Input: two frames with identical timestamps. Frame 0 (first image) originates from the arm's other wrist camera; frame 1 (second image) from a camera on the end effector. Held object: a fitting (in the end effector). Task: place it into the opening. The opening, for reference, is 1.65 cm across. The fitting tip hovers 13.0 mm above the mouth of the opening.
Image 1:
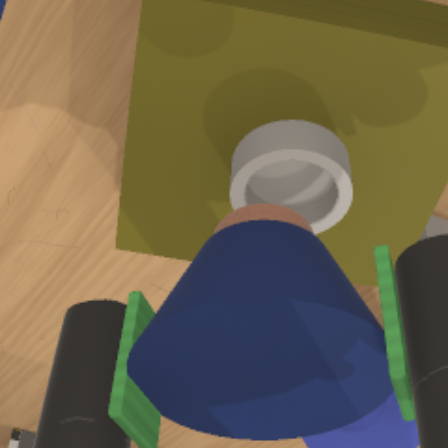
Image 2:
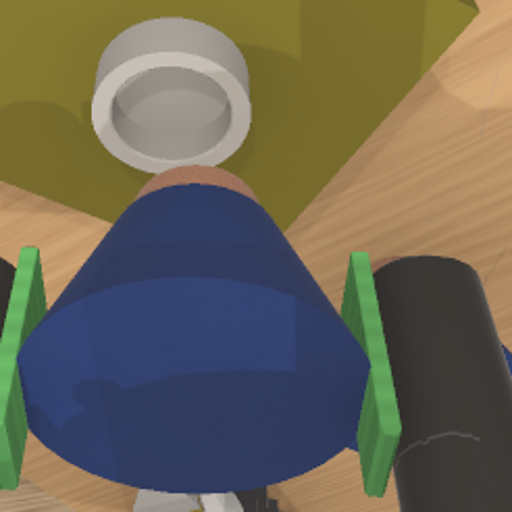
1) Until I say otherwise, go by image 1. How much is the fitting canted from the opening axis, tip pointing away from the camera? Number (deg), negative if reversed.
0
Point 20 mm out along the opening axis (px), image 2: (166, 225)
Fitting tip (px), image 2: (196, 209)
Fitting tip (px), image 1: (263, 237)
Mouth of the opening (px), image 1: (291, 196)
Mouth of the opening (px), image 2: (171, 116)
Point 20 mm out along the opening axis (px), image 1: (293, 284)

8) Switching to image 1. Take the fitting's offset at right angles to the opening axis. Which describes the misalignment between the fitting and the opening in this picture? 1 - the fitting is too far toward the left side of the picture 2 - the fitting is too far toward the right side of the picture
1

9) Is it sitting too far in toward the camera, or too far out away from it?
Too far in toward the camera

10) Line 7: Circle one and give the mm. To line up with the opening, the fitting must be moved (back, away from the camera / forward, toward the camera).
Back, away from the camera, 3.4 mm
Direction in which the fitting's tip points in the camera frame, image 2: [0.02, -0.57, 0.82]
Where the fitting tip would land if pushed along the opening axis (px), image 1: (264, 182)
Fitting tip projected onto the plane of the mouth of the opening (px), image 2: (197, 141)
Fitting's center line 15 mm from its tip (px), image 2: (194, 304)

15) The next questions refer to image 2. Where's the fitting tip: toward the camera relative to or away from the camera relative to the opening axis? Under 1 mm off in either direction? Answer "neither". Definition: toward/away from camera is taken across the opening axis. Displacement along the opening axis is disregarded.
Away

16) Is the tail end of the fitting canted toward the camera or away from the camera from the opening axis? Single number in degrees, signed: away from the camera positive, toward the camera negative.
0
